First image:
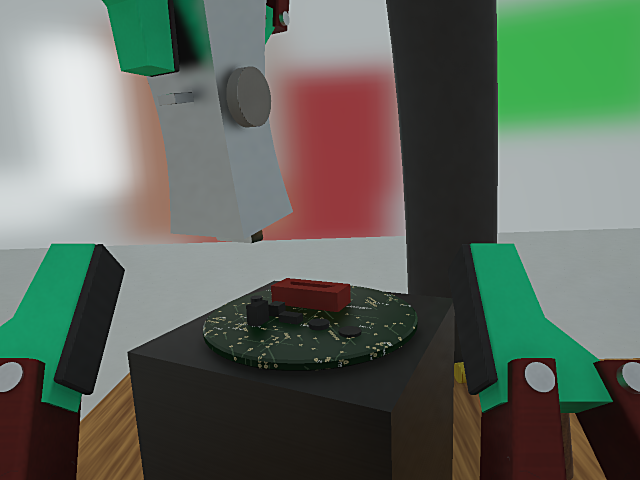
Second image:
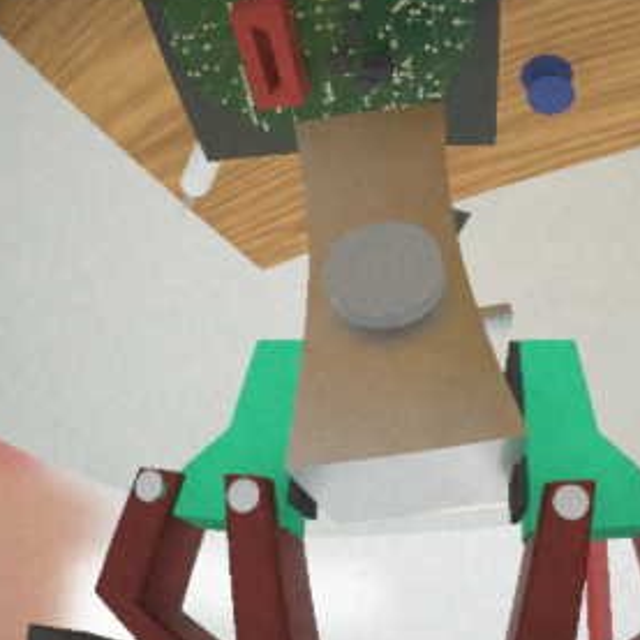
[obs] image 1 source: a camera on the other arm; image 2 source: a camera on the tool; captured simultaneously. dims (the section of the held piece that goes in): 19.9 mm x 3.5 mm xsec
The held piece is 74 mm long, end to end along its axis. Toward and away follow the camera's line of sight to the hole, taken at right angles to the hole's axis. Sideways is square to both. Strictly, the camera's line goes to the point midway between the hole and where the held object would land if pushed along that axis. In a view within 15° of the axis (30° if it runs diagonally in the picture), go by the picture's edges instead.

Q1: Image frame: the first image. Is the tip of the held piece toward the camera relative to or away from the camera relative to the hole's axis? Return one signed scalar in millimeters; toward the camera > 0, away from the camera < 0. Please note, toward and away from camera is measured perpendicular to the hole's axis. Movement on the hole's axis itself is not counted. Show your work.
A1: The first image: leading end at (237, 240), hole at (310, 284)
The second image: leading end at (375, 151), hole at (267, 60)
Let g be the gap along the axis, d the offset away from the first image's camera, and s the offset to the right in the first image
s ≈ -26.0 mm
In the first image it looks 16.7 mm out along the axis: 0.96 g + 0.28 d + 0.02 s = 16.7
In the second image it looks 7.8 mm out along the axis: 0.57 g + 0.77 d - 0.28 s = 7.8
Solving: g = 22.6 mm, d = -16.1 mm
=> +16.1

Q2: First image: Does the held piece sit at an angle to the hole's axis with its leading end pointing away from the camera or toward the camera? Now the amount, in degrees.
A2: Away, 8°

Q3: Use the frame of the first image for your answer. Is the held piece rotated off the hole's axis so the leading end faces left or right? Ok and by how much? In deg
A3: Right, 4°

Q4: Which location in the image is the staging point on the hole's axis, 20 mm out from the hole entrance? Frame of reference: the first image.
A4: (307, 235)

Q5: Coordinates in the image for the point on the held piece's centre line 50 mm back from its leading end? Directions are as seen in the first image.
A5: (210, 88)

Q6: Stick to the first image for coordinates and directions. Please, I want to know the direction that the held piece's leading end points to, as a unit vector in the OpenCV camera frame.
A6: [0.10, 0.94, 0.33]

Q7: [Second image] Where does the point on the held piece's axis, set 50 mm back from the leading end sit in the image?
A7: (397, 347)

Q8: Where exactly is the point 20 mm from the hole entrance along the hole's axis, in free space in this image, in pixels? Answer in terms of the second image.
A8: (244, 107)

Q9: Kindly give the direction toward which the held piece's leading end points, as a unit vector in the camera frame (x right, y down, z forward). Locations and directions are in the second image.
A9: [-0.16, -0.84, 0.52]

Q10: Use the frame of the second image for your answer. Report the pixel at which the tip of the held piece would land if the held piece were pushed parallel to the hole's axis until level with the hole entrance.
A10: (385, 93)

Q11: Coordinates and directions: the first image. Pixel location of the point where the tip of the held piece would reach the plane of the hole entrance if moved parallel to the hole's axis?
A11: (242, 302)
